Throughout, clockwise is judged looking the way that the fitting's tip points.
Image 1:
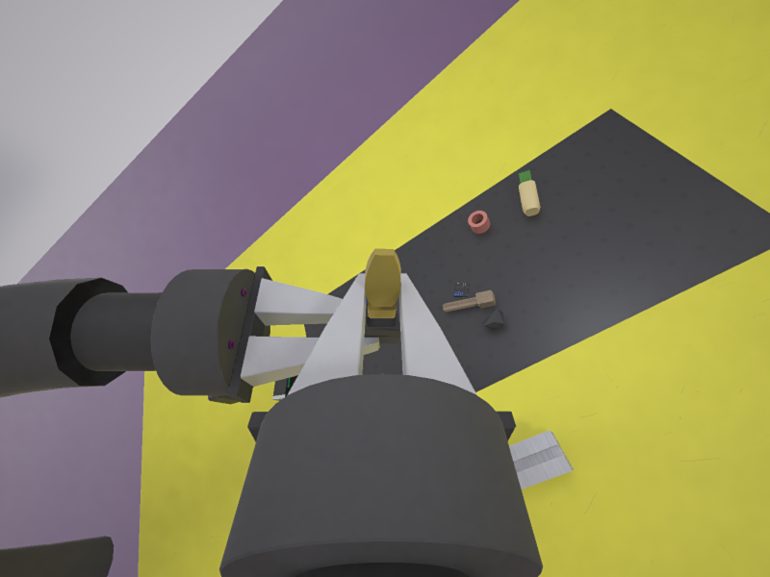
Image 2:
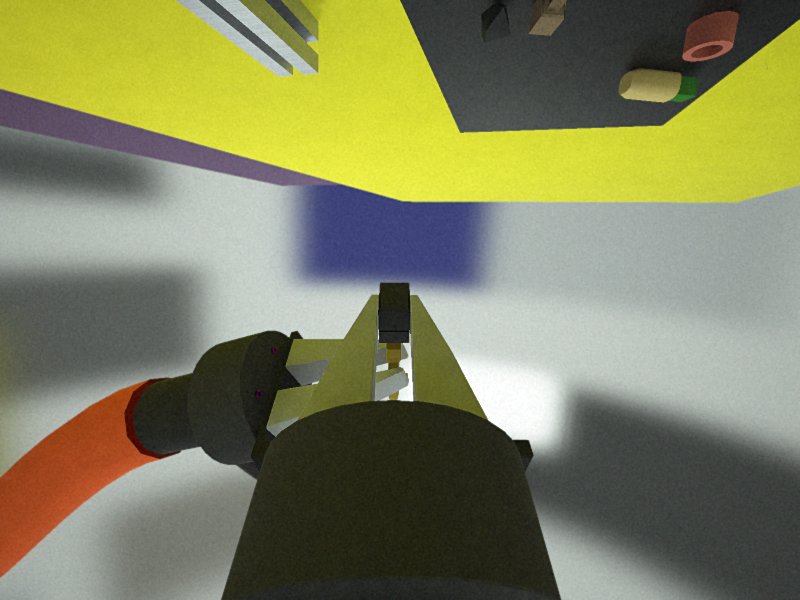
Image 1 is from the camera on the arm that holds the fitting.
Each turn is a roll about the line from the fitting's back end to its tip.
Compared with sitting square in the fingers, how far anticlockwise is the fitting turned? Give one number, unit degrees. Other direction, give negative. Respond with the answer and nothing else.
0.0
